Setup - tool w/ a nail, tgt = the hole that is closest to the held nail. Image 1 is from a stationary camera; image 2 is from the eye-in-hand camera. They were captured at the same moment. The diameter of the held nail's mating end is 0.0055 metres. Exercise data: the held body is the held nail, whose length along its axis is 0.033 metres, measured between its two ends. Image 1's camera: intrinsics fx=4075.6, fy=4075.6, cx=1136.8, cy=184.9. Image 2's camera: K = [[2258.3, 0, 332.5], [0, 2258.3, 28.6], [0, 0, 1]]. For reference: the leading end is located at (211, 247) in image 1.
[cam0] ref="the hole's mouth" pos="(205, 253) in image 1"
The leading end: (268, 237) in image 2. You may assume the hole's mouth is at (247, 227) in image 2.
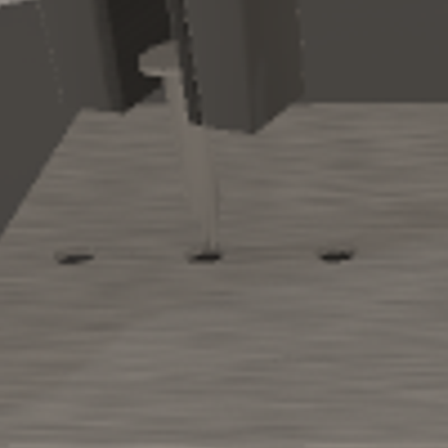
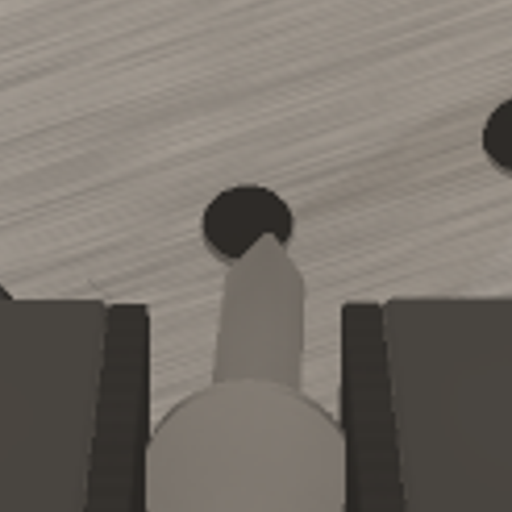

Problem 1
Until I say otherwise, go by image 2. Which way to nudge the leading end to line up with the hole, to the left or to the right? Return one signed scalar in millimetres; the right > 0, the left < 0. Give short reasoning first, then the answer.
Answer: Leading end at (268, 237), hole at (247, 227)
Gap along the axis ≈ 1.4 mm
Pushed straight in, it lands at (267, 229)
Its miss has a component of 20.3 px to the right
Scale that way ≈ 14.14 px/mm
Offset = 20.3 / 14.14 = 1.4 mm
=> -1.4
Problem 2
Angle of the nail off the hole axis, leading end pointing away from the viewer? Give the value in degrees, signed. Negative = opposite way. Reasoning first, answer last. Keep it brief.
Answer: Leading end at (268, 237)
30 mm back along its center line: (250, 456)
If it were straight, that would be at (272, 457)
The difference has a component of 1.4 px toward the viewer
At about 15.22 px/mm, that's 1.4 / 15.22 = 0.1 mm
Its tail end leans asin(0.1 / 30) = 0° that way
=> 0
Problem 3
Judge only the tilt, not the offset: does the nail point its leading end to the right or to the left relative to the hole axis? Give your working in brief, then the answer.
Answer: Leading end at (268, 237)
30 mm back along its center line: (250, 456)
If it were straight, that would be at (272, 457)
The difference has a component of 22.1 px to the left
At about 17.35 px/mm, that's 22.1 / 17.35 = 1.3 mm
Its tail end leans asin(1.3 / 30) = 2° that way, so its leading end points to the right
=> Right
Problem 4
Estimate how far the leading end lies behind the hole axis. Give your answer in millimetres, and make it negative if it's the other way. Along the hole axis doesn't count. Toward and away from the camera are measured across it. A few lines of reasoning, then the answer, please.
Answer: Image 2: leading end at (268, 237), hole at (247, 227)
Image 1: leading end at (211, 247), hole at (205, 253)
Let g be the gap along the axis, d the offset away from image 2's camera, and s the offset to the right in image 2
s ≈ 1.4 mm
In image 2 it looks 0.7 mm out along the axis: 0.42 g + 0.91 d - 0.01 s = 0.7
In image 1 it looks 0.9 mm out along the axis: 0.9 g - 0.35 d - 0.25 s = 0.9
Solving: g = 1.4 mm, d = 0.1 mm
=> 0.1
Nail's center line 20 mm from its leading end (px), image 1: (191, 131)
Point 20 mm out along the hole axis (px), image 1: (189, 139)
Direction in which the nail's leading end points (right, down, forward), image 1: [0.06, 0.91, 0.42]
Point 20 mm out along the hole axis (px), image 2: (247, 362)
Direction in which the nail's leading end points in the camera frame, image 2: [0.01, -0.33, 0.94]
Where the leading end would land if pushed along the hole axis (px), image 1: (212, 255)
